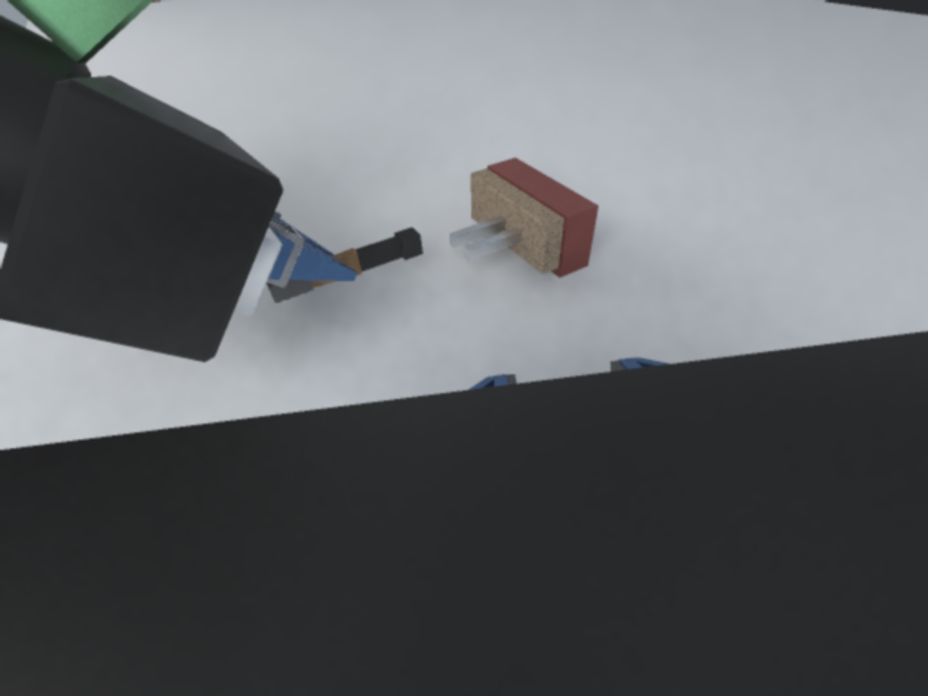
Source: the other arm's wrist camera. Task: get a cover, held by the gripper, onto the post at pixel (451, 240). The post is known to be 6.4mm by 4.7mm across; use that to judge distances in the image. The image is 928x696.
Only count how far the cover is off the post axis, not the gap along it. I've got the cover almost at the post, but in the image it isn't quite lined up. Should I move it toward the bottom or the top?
bottom
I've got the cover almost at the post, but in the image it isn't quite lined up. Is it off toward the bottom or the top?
top
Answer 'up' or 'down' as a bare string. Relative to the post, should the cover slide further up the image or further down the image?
down
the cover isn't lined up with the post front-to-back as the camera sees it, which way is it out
back, away from the camera
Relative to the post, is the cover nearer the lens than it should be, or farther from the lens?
Farther
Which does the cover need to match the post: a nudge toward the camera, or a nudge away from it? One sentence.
It needs a nudge toward the camera.
